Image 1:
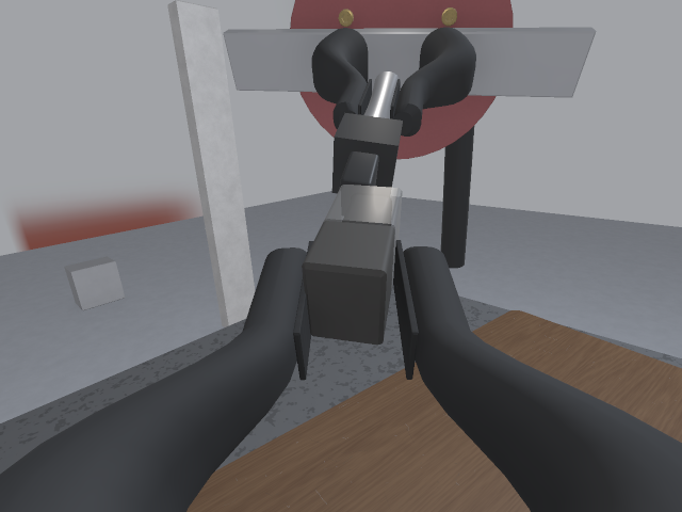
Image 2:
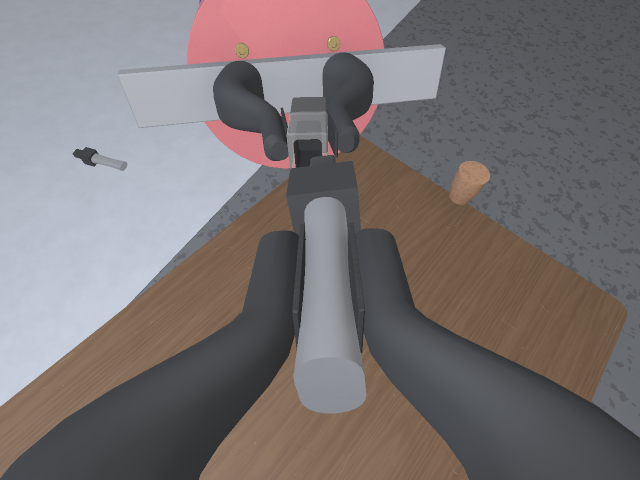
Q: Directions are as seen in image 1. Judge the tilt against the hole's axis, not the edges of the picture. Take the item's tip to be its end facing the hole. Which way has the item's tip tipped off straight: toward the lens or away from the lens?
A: Away from the lens, by 7.1°.

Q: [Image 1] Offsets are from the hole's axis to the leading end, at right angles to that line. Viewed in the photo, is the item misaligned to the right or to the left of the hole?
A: Left

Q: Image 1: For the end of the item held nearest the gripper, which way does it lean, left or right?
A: left

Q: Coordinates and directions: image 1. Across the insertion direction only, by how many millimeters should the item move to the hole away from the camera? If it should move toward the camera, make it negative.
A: -1.6 mm
